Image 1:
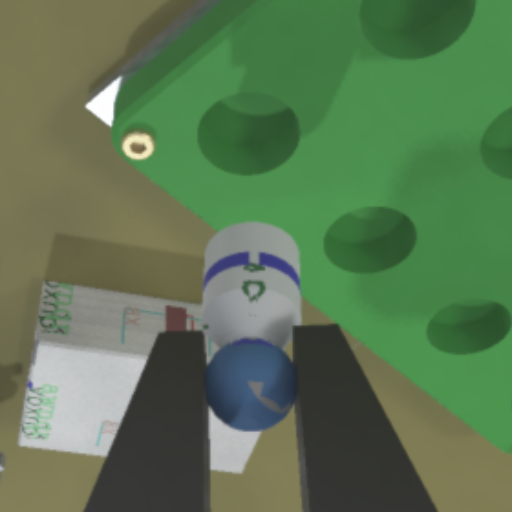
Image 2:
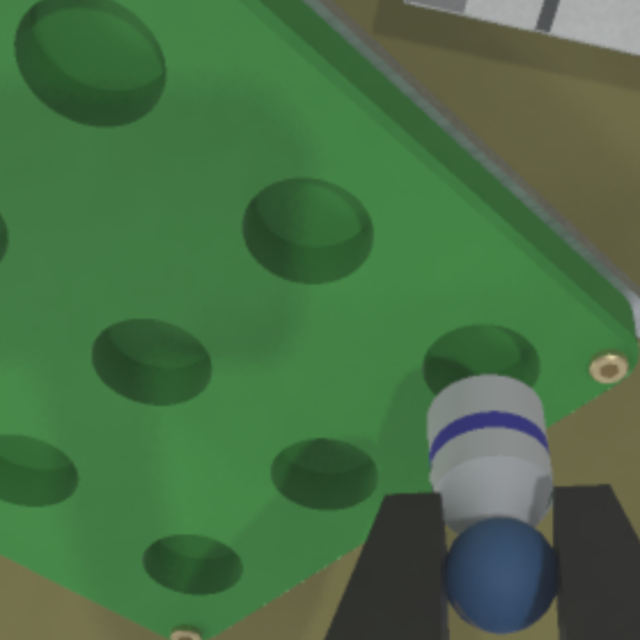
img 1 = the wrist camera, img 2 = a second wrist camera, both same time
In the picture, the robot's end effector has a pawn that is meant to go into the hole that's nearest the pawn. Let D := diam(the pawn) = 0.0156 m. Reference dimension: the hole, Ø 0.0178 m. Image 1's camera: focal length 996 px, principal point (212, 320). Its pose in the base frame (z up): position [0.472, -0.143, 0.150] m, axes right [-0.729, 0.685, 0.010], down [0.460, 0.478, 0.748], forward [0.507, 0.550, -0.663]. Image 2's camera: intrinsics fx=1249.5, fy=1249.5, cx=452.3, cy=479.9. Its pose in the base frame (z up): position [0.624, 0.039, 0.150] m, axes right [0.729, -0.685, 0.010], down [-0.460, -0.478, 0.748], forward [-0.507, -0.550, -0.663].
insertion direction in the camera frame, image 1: [-0.01, -0.75, 0.66]
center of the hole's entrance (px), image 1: (248, 135)
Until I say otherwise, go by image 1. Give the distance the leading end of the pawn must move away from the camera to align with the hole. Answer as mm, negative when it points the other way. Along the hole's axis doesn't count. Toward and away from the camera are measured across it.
-9.7
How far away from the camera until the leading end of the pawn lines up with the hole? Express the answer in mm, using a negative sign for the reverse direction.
-9.7
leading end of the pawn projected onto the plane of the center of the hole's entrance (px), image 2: (481, 320)
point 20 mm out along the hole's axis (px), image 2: (484, 467)
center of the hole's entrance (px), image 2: (481, 368)
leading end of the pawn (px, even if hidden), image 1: (251, 254)
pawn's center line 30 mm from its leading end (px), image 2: (502, 593)
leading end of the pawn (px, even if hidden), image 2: (485, 414)
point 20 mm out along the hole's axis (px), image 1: (253, 214)
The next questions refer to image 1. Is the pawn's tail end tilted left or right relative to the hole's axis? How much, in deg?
left, 2°
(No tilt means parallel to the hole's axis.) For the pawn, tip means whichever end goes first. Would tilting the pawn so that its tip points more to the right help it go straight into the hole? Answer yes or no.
no
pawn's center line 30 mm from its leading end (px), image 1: (250, 399)
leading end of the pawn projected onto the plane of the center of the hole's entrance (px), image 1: (248, 178)
